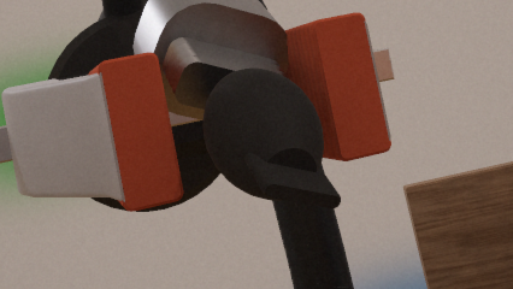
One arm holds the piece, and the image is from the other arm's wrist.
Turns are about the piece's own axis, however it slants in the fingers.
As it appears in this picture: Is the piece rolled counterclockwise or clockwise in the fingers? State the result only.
Clockwise
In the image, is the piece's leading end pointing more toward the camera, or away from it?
Toward
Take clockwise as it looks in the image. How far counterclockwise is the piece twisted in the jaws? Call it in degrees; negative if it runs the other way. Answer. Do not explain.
-26
